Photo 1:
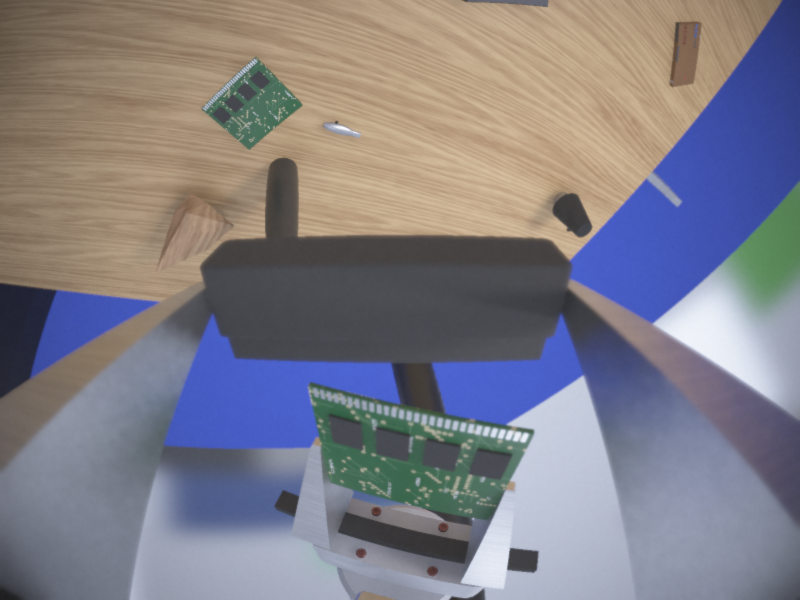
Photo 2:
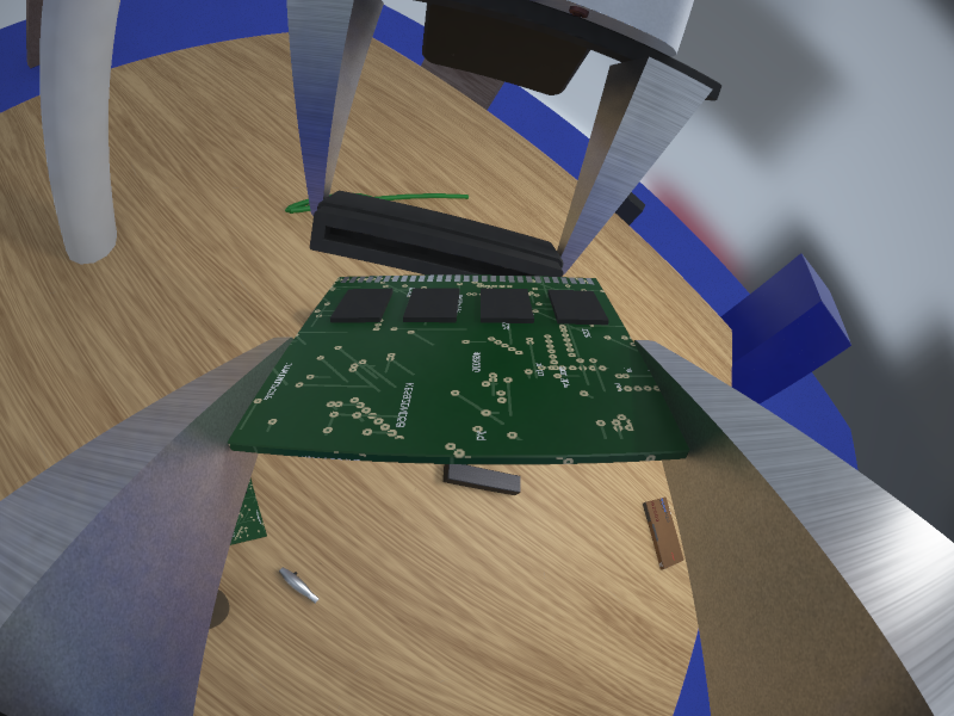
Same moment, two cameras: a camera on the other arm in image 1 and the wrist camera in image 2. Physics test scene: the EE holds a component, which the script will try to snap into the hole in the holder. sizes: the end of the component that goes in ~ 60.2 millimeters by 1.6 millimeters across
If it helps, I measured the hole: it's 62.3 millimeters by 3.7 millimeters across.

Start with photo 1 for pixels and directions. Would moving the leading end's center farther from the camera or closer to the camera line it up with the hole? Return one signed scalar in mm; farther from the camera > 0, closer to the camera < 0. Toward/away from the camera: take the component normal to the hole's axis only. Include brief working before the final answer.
Photo 1: leading end at [417, 409], hole at [385, 346]
Photo 2: leading end at [466, 278], hole at [435, 257]
Let g be the gap along the axis, d the offset away from photo 1's camera, and s the offset to the right in photo 1
s ≈ 7.6 mm
In photo 1 it looks 16.3 mm out along the axis: 0.77 g - 0.63 d + 0.04 s = 16.3
In photo 2 it looks 3.3 mm out along the axis: 0.32 g + 0.95 d + 0.04 s = 3.3
Solving: g = 18.3 mm, d = -3.0 mm
=> 3.0

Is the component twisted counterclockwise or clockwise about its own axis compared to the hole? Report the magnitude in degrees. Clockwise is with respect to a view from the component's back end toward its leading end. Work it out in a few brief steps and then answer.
Across its leading end, its midline runs from [312, 384] to [530, 430]
Matched to the hole, that would run from [303, 405] to [527, 407]
So it's rolled about 15° counterclockwise
=> 15° counterclockwise

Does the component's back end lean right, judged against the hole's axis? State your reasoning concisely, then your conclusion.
Leading end at [417, 409]
50 mm back along its center line: [408, 495]
If it were straight, that would be at [412, 499]
The difference has a component of 4.1 px left
At about 2.84 px/mm, that's 4.1 / 2.84 = 1.4 mm
Its back end leans asin(1.4 / 50) = 2° that way, so its leading end points right
=> no

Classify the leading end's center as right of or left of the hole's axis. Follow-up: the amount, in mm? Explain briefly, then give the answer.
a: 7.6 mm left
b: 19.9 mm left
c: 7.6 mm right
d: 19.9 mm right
Leading end at [417, 409], hole at [385, 346]
Gap along the axis ≈ 18.3 mm
Pushed straight in, it lands at [420, 355]
Its miss has a component of 34.4 px right
Scale that way ≈ 4.52 px/mm
Offset = 34.4 / 4.52 = 7.6 mm
=> c

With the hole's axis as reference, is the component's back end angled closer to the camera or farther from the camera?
farther

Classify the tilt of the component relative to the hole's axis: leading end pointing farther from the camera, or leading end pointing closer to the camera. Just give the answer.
closer

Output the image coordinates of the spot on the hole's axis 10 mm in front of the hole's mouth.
[386, 378]

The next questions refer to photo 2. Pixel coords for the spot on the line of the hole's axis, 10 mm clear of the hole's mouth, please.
[433, 270]

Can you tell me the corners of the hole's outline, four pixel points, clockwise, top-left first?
[325, 226], [547, 279], [543, 291], [323, 239]

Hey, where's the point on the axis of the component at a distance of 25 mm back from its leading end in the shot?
[461, 331]

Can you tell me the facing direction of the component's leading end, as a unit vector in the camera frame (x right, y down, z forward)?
[0.01, -0.54, 0.84]

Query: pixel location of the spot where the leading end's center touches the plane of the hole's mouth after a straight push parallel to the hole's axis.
[466, 253]
